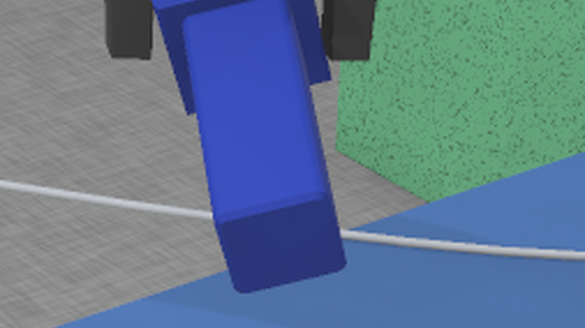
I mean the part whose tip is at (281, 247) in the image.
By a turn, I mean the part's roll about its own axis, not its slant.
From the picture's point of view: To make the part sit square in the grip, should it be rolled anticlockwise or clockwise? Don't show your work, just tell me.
Clockwise

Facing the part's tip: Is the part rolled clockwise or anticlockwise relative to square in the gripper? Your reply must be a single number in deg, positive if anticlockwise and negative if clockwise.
18.5

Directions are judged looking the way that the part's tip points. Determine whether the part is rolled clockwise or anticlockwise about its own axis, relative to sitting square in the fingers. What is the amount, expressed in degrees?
18.5° clockwise

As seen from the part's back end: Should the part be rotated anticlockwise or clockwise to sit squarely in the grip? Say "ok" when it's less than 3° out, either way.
Anticlockwise
